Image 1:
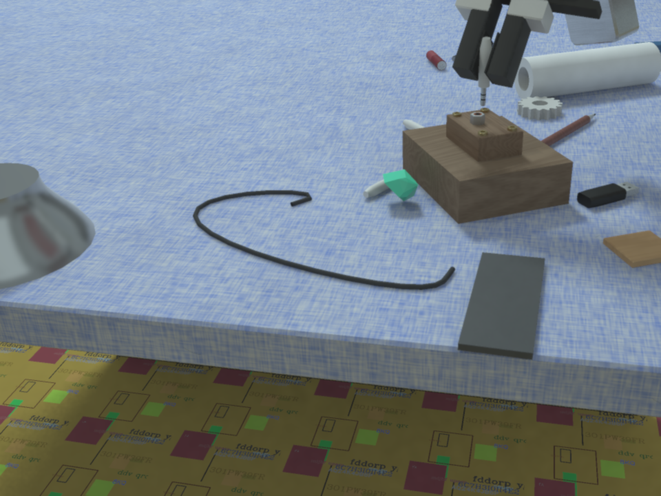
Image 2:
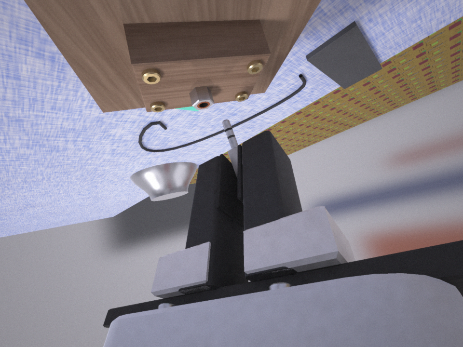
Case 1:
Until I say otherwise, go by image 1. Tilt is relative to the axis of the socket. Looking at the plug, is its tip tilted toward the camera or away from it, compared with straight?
away

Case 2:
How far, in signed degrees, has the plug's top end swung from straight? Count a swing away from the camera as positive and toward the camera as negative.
-6.0°

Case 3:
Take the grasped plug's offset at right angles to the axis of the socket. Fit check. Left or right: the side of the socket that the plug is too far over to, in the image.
Right

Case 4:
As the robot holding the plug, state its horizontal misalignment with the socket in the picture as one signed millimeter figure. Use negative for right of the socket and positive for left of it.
-3.1 mm

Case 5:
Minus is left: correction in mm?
-3.1 mm

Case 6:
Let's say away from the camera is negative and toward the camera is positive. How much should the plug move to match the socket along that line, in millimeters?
-7.4 mm
